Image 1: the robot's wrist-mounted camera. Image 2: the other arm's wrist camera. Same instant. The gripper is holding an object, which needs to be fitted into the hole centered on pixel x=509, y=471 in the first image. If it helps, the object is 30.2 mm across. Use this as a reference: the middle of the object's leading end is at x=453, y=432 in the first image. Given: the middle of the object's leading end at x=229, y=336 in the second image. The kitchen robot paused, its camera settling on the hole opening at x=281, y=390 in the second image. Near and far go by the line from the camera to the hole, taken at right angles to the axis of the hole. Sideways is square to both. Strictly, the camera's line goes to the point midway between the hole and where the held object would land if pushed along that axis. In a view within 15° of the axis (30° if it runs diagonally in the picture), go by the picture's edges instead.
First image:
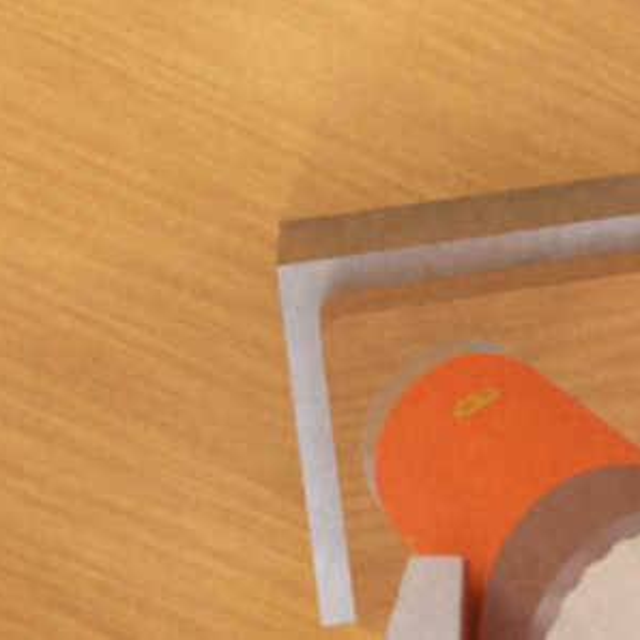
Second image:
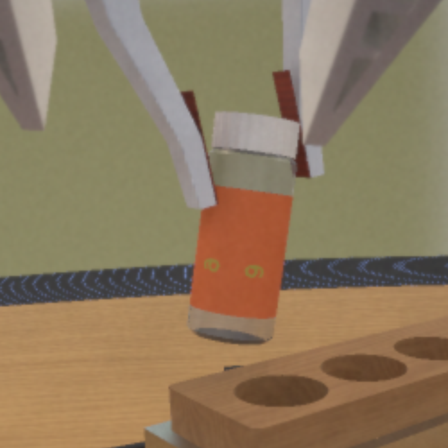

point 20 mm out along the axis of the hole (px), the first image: x=534, y=523
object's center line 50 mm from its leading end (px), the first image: x=604, y=593
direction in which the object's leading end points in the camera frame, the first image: [-0.32, -0.04, 0.95]
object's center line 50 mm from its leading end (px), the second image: x=248, y=193
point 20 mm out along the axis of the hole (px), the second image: x=280, y=334
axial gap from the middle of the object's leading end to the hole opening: 18 mm
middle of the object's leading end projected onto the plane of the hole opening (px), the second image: x=231, y=385
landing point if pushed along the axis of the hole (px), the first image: x=438, y=392
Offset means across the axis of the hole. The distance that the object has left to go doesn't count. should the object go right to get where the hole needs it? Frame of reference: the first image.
yes
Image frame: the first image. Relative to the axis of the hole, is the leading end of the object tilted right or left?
left
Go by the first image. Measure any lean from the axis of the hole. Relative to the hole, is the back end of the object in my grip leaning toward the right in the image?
Yes
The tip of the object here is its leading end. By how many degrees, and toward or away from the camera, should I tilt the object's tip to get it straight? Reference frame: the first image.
5 degrees, away from the camera.
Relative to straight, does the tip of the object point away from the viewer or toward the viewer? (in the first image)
toward
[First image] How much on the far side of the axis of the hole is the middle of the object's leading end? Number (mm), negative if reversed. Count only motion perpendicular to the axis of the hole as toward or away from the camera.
-18
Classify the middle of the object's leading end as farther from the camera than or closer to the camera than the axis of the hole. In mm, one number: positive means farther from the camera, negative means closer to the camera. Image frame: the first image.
-18
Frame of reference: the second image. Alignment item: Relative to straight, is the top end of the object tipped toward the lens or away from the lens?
The top end is tipped 5° away from the lens.
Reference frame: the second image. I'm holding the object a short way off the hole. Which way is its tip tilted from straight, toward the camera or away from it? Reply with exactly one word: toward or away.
toward
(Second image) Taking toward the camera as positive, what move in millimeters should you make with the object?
6 mm
